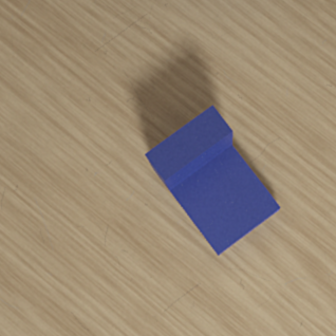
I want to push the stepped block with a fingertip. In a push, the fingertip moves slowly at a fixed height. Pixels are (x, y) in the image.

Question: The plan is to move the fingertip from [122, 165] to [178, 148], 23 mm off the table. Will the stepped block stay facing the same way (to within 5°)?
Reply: No
